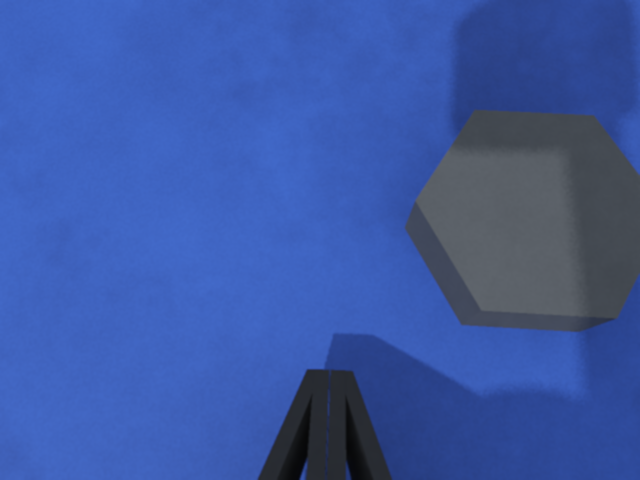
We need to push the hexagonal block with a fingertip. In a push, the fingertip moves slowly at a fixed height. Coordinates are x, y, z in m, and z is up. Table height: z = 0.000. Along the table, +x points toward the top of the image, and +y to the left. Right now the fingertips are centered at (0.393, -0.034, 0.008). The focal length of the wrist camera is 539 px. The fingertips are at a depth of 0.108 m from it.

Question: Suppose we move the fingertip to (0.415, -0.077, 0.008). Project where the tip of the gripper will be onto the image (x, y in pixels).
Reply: (534, 286)

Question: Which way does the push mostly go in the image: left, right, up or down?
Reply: right

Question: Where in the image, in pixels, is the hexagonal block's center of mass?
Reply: (526, 221)

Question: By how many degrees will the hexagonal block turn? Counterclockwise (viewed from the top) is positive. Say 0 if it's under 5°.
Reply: 24
